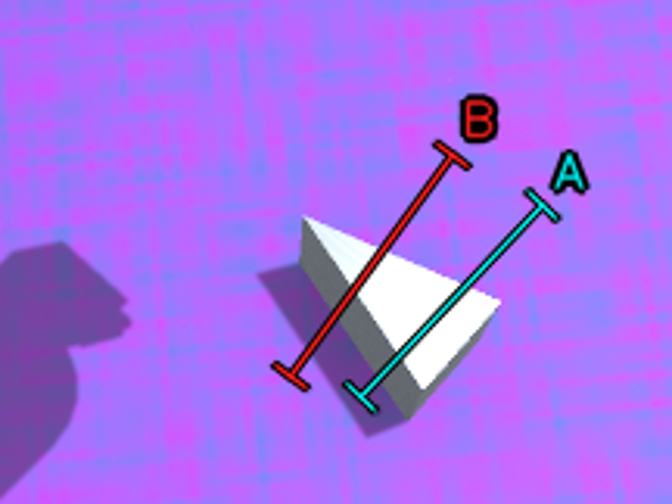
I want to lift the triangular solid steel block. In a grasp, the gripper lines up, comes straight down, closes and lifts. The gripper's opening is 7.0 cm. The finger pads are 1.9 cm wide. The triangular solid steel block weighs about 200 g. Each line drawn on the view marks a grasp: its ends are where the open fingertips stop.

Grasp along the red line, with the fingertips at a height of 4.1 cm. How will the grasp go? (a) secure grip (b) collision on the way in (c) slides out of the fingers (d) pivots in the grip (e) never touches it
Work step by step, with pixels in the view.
Open fingertips: (290, 376) and (452, 155)
Way in: clear.
Between the pads: nothing. They close 0.9 cm short of it.
Answer: e
